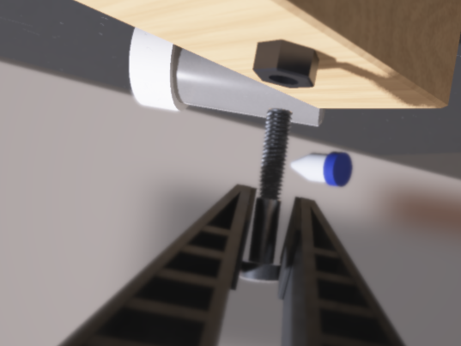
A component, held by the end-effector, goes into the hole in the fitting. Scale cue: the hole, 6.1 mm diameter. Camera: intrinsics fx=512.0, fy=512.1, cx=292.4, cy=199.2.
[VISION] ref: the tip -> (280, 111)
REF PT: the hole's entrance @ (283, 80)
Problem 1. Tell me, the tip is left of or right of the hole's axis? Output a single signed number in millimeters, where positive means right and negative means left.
+0.4
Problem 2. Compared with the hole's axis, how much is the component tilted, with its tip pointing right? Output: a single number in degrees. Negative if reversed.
-3
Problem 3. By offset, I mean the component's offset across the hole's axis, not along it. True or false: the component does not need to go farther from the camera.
False
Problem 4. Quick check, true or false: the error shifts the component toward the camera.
True
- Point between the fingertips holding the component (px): (268, 223)
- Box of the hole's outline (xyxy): [268, 75, 298, 84]
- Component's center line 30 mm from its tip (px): (259, 269)
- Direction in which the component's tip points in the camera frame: [0.12, -0.99, 0.04]
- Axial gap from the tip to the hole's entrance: 7.2 mm
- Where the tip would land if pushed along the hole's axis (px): (286, 73)
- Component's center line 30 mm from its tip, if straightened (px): (251, 268)
